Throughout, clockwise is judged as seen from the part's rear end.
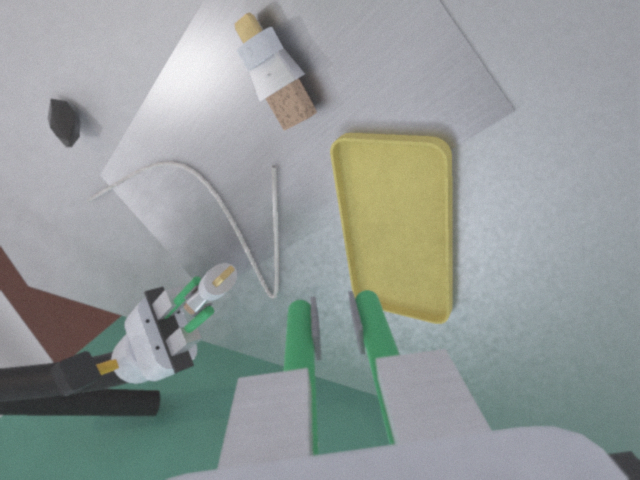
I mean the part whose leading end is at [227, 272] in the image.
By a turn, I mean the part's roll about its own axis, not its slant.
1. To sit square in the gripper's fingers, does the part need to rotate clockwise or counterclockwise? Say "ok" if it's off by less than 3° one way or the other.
Counterclockwise

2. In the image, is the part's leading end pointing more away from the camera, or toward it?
Toward
